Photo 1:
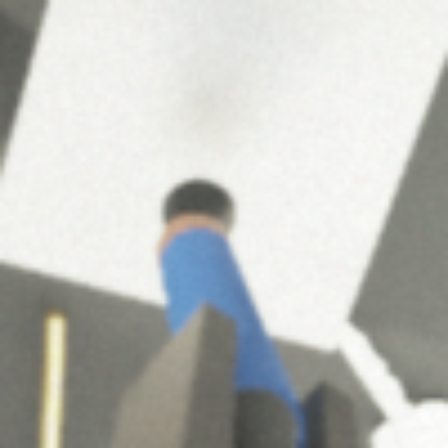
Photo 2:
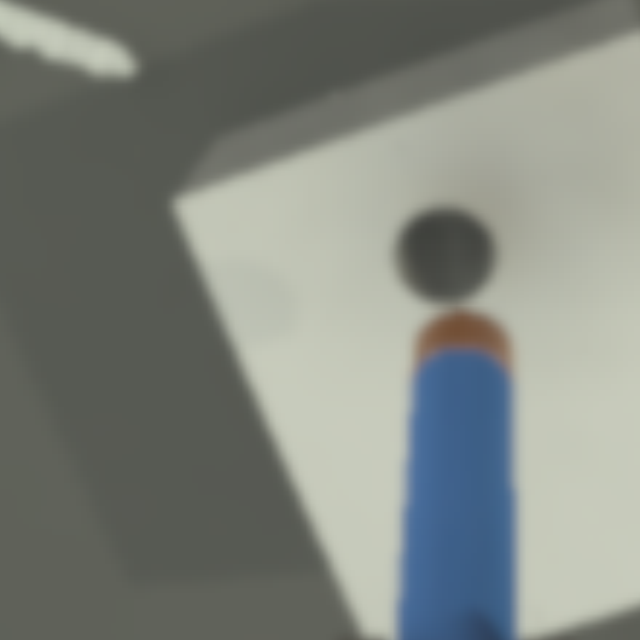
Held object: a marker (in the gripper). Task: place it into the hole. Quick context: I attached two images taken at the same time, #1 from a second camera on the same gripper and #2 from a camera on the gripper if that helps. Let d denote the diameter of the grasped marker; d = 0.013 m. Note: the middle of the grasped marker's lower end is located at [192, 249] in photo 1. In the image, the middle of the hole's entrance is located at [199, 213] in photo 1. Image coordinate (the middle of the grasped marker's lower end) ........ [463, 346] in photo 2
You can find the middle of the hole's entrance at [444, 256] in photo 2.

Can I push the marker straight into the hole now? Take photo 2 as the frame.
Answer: No. Tilt the marker's back end 2° to the left and 15° nearer to the camera, pivoting on its leading end. Move the marker 3.7 mm to the left and 4.4 mm nearer to the camera. Then guide it straight in.
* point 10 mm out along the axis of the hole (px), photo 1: [196, 239]
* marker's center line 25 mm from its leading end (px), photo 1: [207, 297]
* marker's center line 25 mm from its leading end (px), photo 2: [460, 470]
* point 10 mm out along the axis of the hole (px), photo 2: [442, 278]
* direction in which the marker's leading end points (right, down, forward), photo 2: [0.00, -0.50, 0.87]
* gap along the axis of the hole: 23.8 mm
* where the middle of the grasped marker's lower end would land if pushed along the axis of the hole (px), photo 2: [467, 288]
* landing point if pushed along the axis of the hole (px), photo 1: [200, 185]
